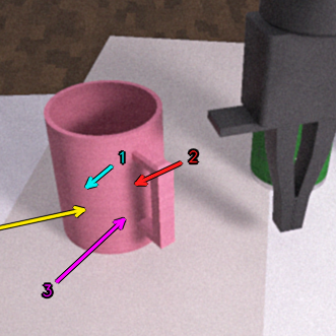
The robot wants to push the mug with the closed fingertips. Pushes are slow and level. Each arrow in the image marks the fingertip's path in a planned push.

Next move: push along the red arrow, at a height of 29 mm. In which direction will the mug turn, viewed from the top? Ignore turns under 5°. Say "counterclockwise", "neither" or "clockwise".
neither
